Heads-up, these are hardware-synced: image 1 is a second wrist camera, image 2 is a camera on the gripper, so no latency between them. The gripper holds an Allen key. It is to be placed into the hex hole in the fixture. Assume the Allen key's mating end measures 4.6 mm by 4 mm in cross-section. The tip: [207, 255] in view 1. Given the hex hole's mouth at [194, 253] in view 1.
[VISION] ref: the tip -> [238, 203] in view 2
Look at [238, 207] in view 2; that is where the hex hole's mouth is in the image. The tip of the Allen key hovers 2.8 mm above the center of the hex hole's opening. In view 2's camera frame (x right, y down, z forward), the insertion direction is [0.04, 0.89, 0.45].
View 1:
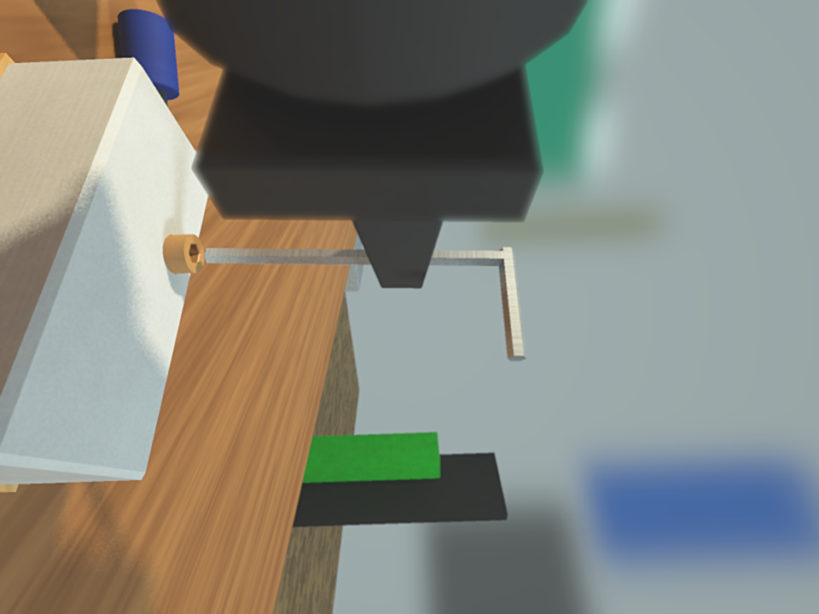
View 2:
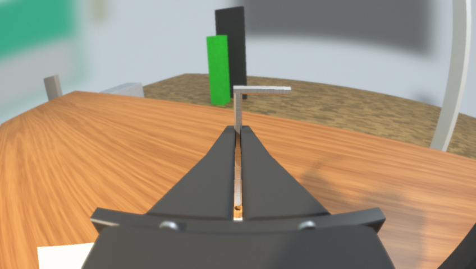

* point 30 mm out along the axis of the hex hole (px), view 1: [305, 249]
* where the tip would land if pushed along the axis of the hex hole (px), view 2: [238, 206]
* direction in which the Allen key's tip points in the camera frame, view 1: [-1.00, -0.01, 0.01]
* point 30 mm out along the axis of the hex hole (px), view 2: [236, 175]
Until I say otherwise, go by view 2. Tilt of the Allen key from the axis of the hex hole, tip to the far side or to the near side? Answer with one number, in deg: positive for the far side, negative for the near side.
-1
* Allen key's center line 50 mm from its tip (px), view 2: [238, 142]
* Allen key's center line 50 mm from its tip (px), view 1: [391, 257]
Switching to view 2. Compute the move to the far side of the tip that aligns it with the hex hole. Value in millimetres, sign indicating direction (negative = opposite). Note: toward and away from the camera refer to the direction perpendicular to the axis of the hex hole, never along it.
-1.3
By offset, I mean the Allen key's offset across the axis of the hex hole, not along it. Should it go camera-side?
Yes.
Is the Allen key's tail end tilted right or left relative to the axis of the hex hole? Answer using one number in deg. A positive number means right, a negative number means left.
2
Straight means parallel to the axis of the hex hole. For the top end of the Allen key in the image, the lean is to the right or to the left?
right
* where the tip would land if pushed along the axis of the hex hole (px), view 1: [197, 256]
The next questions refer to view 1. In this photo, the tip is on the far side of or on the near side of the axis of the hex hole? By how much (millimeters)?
far side, 1.1 mm
